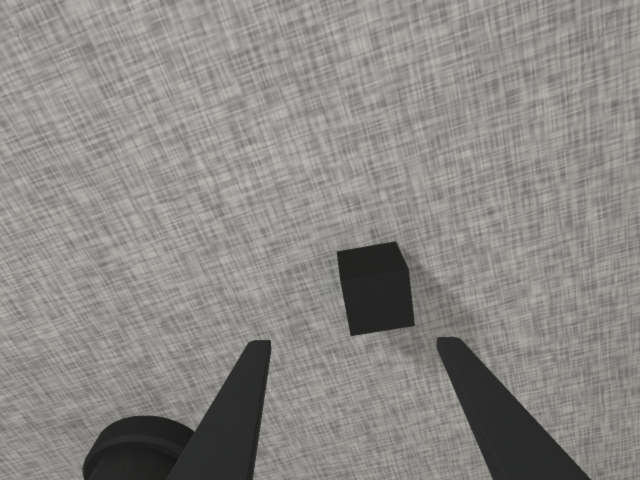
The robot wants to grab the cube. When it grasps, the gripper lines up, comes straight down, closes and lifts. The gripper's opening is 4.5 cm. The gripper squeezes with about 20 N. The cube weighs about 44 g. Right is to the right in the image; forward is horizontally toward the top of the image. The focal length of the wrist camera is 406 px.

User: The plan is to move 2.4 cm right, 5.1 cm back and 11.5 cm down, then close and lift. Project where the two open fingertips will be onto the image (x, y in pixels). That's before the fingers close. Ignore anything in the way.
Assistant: (335, 291) and (412, 290)

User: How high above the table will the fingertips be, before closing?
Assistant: 2.0 cm

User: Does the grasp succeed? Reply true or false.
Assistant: true

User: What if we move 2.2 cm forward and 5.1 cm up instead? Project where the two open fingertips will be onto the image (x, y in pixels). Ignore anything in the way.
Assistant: (227, 452) and (559, 445)
